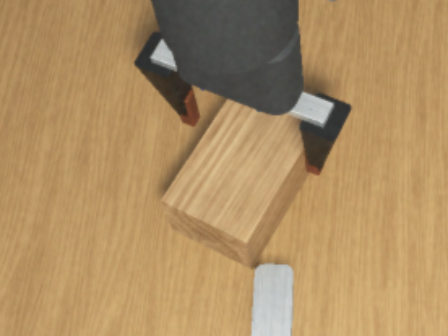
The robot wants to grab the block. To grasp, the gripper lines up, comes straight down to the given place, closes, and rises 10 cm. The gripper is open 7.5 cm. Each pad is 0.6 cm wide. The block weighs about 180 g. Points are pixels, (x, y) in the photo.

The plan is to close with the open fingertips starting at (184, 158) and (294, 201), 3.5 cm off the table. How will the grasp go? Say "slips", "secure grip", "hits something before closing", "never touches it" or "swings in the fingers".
secure grip
